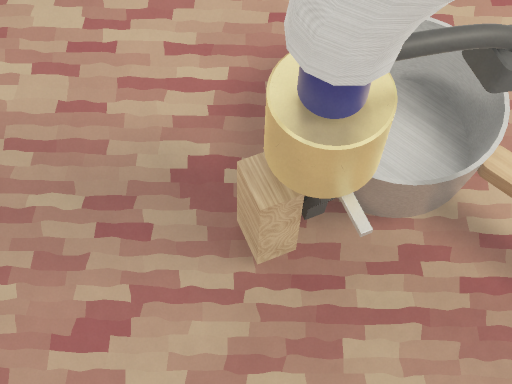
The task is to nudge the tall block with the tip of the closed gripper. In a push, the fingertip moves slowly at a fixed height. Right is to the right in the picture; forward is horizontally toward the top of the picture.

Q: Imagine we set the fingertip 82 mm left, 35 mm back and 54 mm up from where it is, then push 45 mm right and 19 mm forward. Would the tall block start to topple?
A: Yes.
